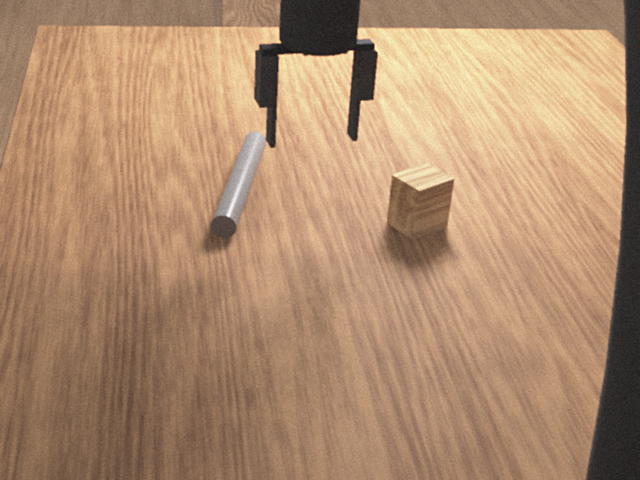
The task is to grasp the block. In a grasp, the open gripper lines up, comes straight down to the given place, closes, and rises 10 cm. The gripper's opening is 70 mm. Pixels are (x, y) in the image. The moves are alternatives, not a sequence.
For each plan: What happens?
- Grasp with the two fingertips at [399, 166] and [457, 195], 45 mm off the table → It's held firmly, and lifts cleanly.
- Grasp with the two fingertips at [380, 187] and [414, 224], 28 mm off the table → A finger catches its edge, and pushes it aside.
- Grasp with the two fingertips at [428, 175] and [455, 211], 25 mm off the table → It slips out as the fingers close.
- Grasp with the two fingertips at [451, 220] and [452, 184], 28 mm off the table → It slips out as the fingers close.
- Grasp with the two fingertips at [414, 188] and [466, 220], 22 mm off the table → It's held firmly, and lifts cleanly.
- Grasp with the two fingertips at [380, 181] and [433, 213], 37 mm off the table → It's held firmly, and lifts cleanly.
